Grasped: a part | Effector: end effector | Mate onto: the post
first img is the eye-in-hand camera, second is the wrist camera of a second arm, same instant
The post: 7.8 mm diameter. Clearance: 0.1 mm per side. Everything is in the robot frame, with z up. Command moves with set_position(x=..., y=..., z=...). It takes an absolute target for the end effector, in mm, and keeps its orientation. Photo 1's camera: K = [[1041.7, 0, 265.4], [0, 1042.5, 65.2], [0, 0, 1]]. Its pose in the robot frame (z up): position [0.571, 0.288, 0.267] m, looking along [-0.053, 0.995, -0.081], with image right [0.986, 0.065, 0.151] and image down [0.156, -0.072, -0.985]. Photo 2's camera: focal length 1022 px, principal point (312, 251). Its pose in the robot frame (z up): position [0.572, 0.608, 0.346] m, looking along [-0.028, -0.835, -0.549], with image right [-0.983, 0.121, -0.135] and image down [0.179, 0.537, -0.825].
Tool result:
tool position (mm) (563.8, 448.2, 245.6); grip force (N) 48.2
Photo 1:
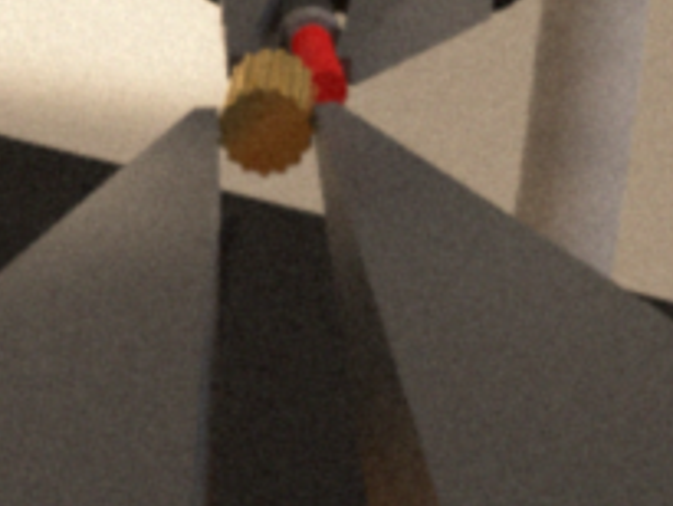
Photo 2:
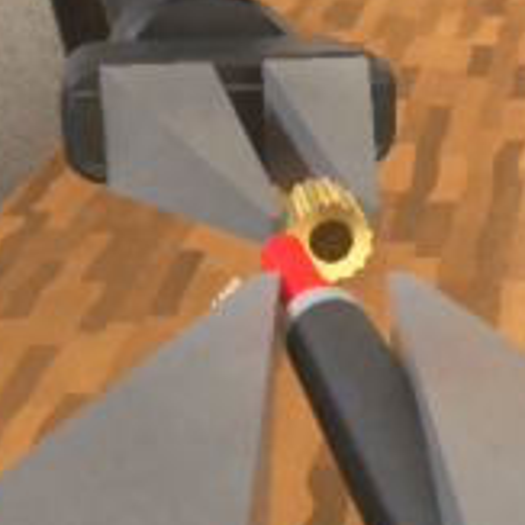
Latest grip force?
48.2 N

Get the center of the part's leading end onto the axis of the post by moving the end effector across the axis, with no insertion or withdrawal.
set_position(x=572.6, y=449.3, z=246.0)
